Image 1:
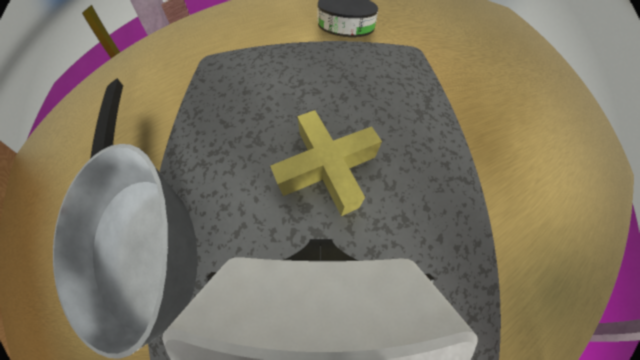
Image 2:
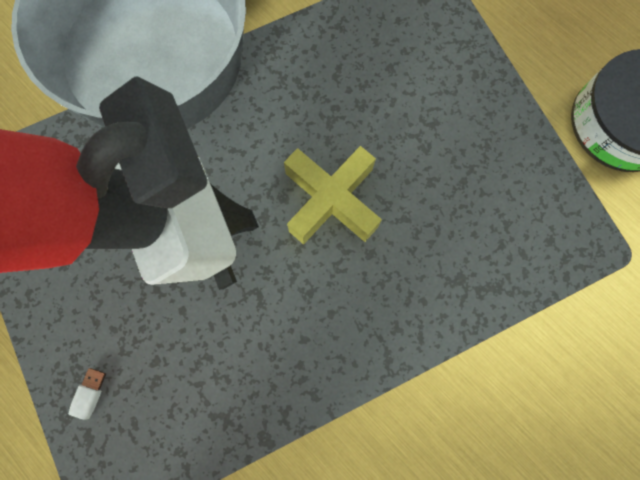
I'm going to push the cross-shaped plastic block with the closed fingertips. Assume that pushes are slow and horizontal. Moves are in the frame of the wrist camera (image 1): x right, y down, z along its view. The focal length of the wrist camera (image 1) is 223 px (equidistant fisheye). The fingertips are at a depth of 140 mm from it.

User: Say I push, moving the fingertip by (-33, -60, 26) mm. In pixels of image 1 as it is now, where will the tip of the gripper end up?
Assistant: (277, 154)

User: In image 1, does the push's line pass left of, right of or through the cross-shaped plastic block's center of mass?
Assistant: Left of it

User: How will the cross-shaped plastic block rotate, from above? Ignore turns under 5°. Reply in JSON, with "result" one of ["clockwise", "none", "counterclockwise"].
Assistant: {"result": "clockwise"}

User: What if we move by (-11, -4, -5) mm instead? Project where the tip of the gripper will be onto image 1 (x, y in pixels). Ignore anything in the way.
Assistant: (303, 239)

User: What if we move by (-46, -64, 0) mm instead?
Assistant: (251, 143)

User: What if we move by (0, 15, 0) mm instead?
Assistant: (320, 264)
